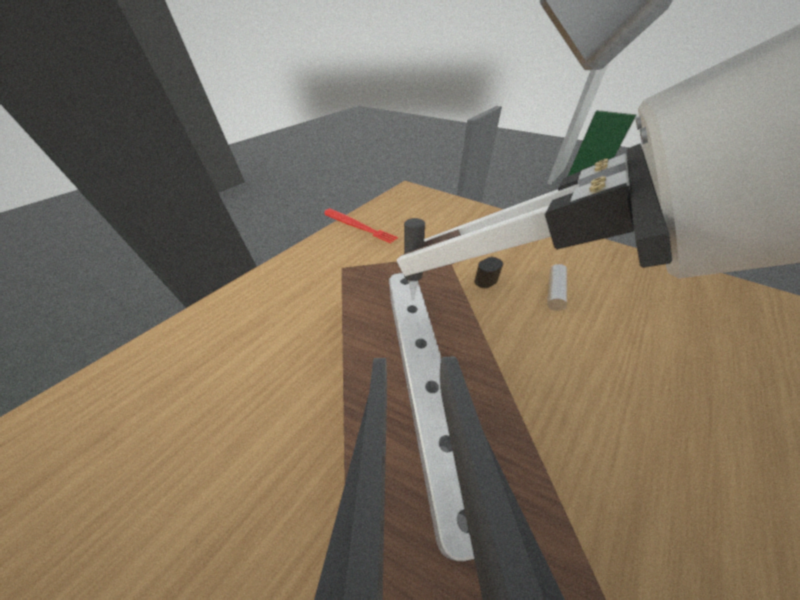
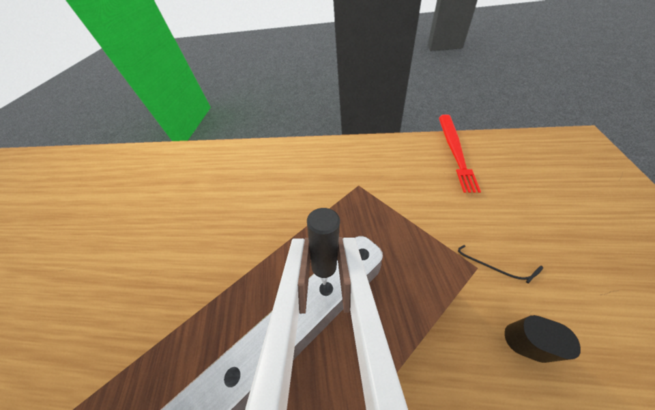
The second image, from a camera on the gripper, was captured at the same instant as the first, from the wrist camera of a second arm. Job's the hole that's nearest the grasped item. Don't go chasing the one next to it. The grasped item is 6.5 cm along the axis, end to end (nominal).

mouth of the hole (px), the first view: (412,309)
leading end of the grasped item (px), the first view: (412,300)
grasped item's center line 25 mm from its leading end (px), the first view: (413,274)
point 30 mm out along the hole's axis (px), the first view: (412,282)
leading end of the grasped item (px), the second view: (324,283)
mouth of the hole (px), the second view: (326,288)
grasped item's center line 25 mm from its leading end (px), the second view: (324,264)
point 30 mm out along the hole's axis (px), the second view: (320,270)
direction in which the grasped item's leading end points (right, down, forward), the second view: [0.00, 0.66, 0.75]
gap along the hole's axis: 10 mm
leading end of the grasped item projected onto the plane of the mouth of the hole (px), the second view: (326,289)
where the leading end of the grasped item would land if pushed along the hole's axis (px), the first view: (412,309)

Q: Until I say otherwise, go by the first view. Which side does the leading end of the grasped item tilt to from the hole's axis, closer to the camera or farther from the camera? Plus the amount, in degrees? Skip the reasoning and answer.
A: 7° closer

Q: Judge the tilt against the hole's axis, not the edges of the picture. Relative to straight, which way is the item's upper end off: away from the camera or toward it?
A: Its upper end is off away from the camera.
